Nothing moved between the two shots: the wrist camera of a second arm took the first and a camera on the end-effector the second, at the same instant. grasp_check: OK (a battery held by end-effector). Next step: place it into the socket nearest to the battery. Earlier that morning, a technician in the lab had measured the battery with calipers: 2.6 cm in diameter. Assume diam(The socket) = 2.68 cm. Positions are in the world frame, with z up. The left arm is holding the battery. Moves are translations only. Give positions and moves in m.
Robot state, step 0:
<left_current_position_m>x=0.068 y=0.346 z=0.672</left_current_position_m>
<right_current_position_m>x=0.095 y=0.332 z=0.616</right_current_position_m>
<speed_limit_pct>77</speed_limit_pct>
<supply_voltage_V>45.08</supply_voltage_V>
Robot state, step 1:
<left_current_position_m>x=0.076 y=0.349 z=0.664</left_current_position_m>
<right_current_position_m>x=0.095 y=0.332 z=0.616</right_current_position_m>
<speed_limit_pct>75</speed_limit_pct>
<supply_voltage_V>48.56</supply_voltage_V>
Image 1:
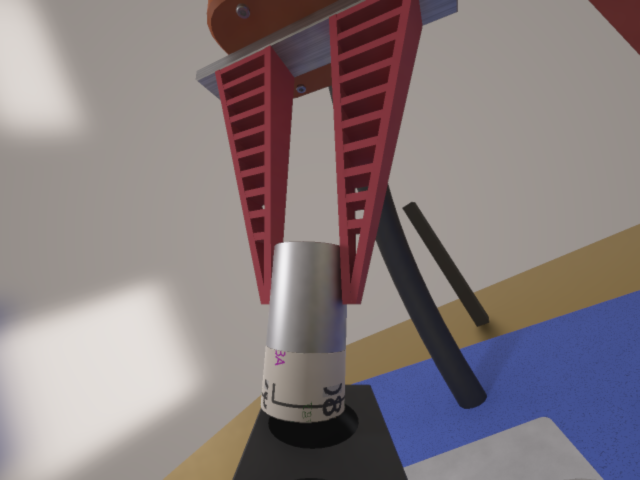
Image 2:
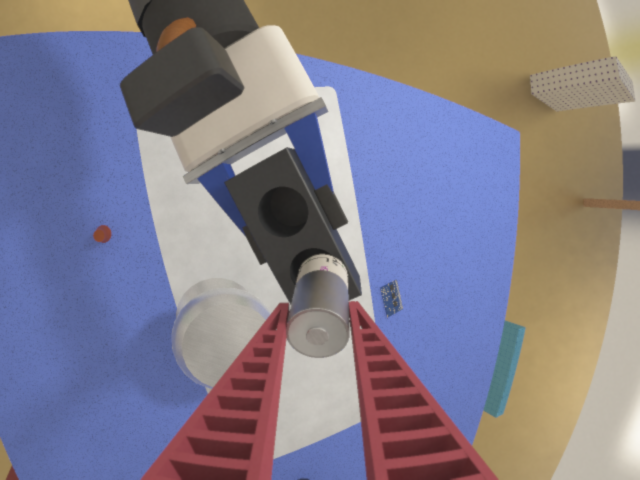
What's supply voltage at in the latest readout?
48.56 V
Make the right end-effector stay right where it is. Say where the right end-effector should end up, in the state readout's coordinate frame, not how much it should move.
x=0.095 y=0.332 z=0.616
